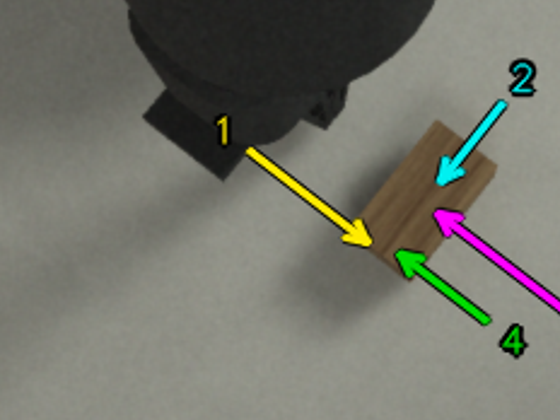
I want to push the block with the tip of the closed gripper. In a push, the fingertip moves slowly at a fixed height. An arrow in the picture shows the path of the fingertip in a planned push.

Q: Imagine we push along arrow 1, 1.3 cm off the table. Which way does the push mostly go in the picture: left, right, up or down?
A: right

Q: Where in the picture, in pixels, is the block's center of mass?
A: (423, 202)

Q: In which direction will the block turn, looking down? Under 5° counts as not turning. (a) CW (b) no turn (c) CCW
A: c
